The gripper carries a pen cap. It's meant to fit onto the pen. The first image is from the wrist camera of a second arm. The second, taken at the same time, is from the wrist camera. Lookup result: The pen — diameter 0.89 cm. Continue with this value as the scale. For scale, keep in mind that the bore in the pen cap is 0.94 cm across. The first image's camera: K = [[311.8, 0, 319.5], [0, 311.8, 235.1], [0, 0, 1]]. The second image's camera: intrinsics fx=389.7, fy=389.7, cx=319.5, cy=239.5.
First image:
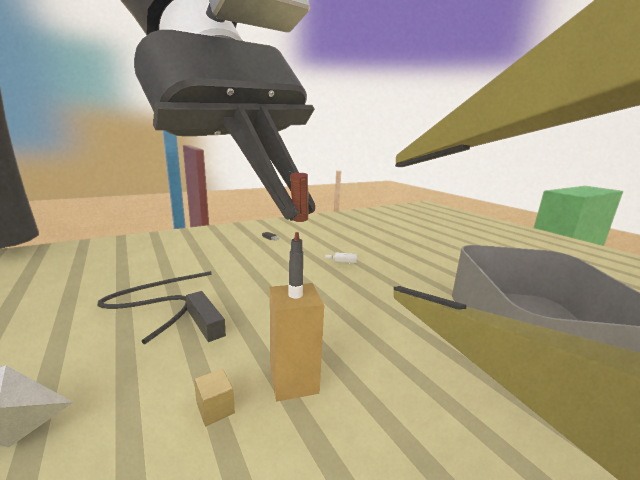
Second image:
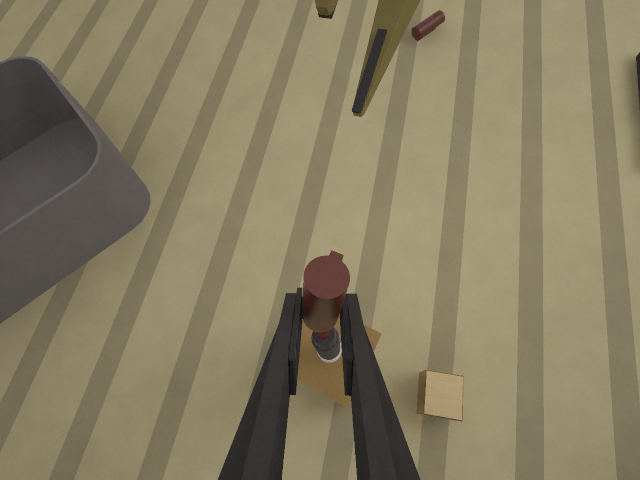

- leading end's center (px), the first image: [300, 218]
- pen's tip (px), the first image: [296, 232]
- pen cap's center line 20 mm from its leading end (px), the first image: [299, 192]
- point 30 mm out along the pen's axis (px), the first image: [297, 191]
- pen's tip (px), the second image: [322, 330]
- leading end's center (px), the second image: [320, 314]
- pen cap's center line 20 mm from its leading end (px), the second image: [323, 293]
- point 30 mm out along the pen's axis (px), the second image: [315, 311]
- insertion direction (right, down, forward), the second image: [0.07, 0.39, 0.92]
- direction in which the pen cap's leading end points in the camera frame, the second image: [-0.05, 0.46, 0.88]
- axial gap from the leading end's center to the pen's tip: 11.0 mm
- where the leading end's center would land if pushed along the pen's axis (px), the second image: [322, 321]
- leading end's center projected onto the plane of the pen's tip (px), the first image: [299, 233]

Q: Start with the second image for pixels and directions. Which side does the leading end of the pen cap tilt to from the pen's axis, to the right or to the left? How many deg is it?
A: left, 7 degrees

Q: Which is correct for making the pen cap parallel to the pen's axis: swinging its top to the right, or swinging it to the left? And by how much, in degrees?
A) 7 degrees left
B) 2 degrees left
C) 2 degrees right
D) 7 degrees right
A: A

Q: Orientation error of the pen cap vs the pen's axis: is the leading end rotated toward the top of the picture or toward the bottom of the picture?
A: down

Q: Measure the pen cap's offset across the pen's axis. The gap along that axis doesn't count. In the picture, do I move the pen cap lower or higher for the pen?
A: Move it lower in the picture.

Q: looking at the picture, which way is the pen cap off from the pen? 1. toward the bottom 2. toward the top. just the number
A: 2
